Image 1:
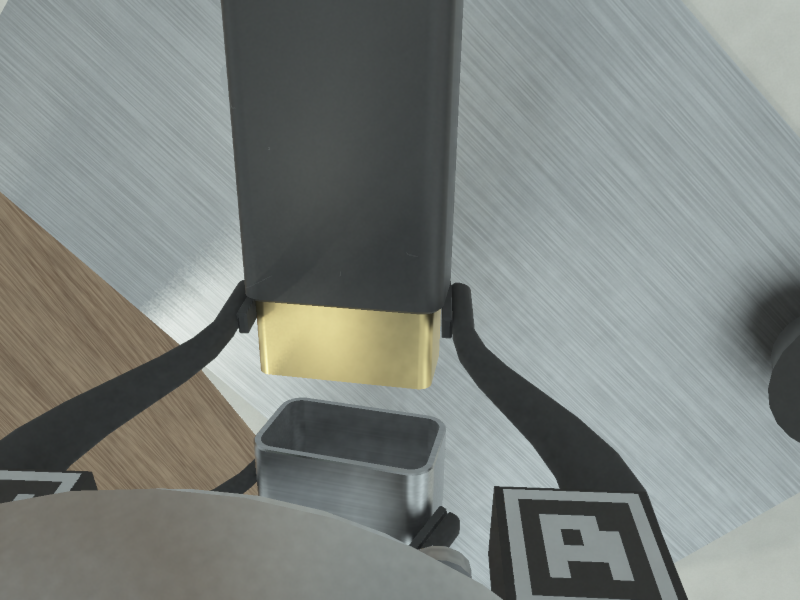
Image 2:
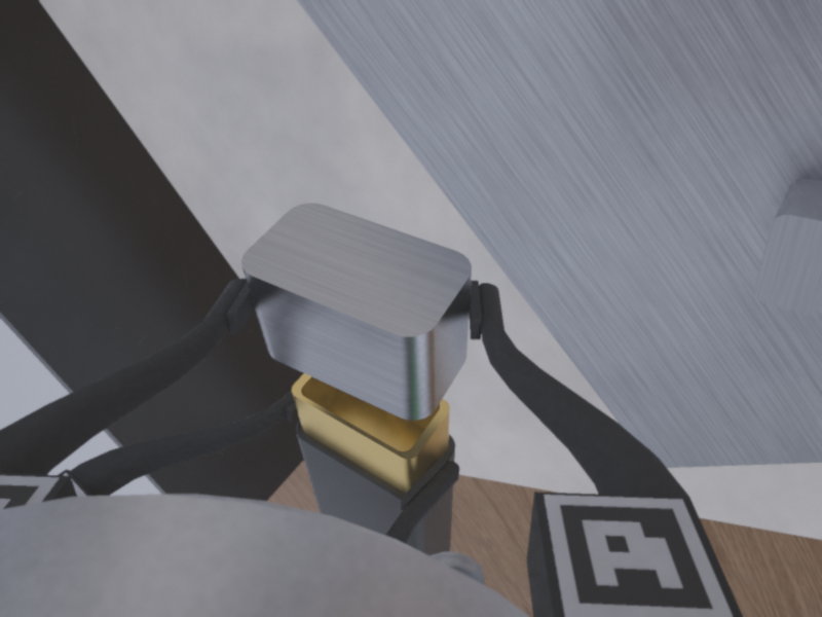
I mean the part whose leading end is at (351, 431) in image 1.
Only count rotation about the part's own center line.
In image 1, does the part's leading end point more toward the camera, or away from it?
Toward

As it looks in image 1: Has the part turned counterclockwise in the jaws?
Yes

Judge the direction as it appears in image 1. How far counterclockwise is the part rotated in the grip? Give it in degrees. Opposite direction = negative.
+26
